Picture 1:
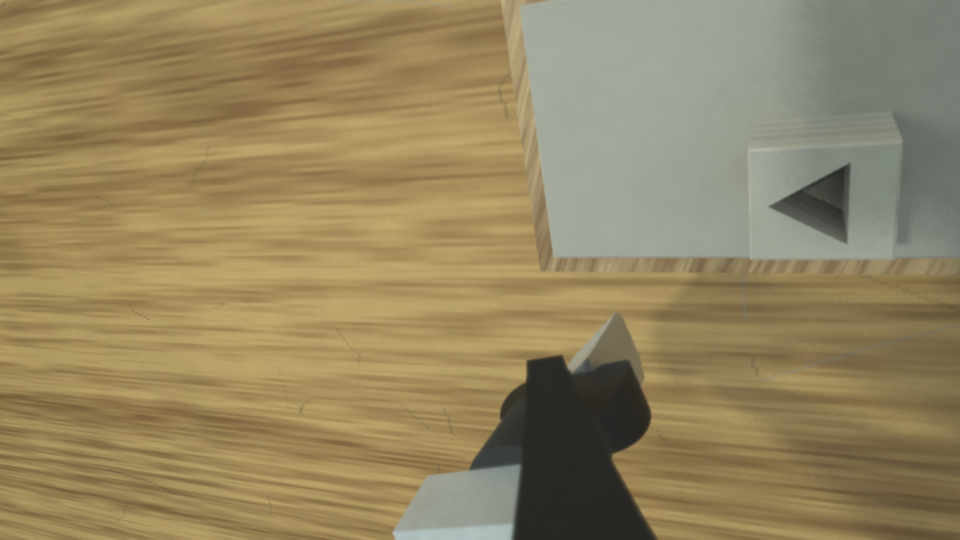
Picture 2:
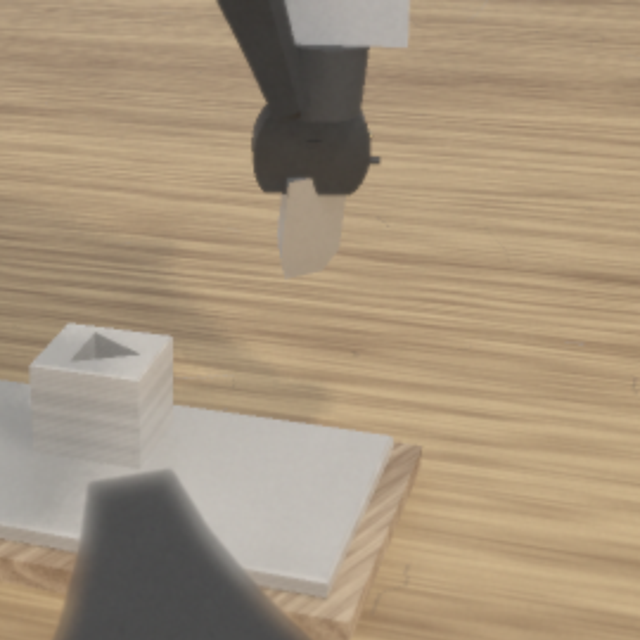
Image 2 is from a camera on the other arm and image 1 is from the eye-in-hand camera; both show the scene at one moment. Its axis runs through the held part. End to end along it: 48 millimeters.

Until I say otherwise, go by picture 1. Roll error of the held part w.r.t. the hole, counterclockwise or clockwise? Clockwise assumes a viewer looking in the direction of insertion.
counterclockwise

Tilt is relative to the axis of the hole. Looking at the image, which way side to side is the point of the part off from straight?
Right

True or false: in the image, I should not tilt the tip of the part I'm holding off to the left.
False

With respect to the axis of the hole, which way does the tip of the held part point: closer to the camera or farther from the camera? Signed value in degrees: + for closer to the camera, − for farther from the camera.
0

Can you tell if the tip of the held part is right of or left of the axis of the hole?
left

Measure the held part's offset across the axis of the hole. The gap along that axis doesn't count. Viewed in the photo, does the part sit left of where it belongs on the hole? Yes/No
Yes

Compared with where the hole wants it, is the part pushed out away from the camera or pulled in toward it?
Pushed out

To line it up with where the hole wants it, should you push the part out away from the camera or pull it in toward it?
Pull in

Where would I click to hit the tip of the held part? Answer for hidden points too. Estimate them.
[618, 337]

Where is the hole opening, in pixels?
[821, 205]

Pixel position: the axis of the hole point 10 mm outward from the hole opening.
[822, 231]

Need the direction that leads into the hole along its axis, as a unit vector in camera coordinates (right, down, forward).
[0.37, -0.42, 0.83]

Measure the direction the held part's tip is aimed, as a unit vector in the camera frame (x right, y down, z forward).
[0.43, -0.40, 0.81]

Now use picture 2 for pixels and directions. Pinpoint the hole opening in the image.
[101, 349]

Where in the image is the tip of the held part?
[296, 270]

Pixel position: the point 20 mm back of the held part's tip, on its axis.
[309, 154]

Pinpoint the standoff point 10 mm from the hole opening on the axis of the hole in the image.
[100, 294]

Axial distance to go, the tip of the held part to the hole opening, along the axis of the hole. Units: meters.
0.011 m

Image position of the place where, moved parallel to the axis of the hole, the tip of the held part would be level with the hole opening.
[293, 329]

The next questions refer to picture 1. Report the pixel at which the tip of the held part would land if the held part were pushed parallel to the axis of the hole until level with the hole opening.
[631, 305]

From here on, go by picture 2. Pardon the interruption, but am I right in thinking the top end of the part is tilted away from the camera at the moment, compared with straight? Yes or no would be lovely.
No
